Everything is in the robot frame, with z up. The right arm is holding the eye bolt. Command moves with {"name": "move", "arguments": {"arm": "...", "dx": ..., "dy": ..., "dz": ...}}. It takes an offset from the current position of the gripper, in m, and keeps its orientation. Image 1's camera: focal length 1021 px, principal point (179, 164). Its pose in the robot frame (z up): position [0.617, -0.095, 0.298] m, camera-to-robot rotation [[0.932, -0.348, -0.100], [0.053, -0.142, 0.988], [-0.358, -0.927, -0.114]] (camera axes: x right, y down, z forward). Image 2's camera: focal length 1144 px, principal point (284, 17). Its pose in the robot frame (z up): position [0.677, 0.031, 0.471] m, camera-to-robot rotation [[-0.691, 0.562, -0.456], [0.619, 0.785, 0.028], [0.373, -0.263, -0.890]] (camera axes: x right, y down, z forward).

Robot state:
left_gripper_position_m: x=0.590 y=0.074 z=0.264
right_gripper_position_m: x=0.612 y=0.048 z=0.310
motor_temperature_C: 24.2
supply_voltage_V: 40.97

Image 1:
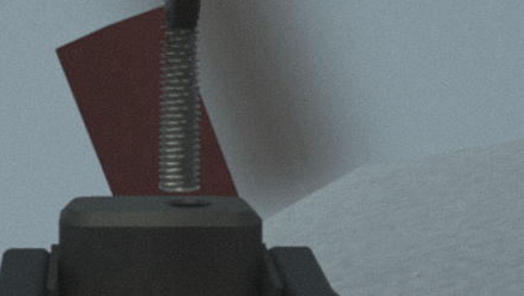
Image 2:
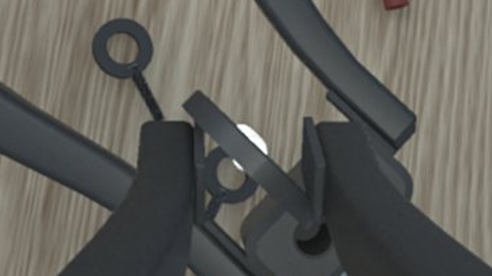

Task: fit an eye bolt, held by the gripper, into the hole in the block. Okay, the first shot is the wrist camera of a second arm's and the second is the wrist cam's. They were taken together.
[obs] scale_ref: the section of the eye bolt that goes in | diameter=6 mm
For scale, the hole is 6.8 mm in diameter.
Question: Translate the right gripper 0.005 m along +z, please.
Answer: {"name": "move", "arguments": {"arm": "right", "dx": 0.000, "dy": 0.000, "dz": 0.005}}
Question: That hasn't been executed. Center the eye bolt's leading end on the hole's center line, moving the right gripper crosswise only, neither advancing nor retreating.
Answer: {"name": "move", "arguments": {"arm": "right", "dx": 0.000, "dy": 0.023, "dz": 0.000}}
